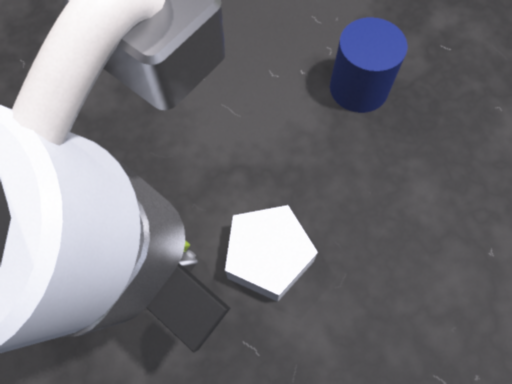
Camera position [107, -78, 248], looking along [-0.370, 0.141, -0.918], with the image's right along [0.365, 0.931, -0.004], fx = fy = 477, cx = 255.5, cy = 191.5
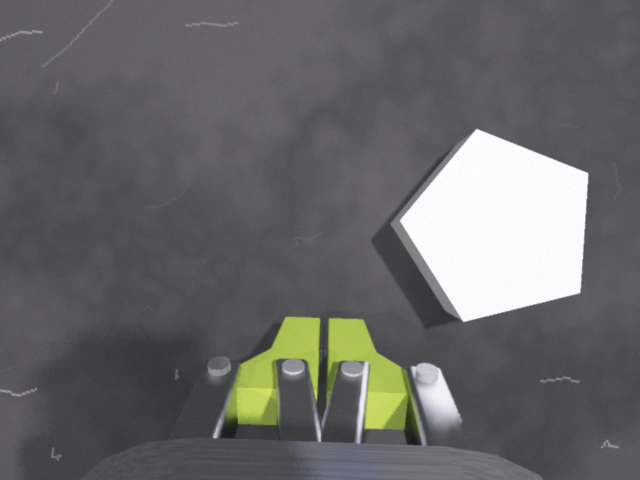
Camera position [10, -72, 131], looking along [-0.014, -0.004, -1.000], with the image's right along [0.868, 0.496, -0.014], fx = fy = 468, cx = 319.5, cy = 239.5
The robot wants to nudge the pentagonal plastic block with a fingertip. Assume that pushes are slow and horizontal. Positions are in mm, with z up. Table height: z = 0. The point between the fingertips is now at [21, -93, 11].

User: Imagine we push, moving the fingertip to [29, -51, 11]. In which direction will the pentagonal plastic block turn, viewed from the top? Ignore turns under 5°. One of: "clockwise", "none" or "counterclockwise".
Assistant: clockwise
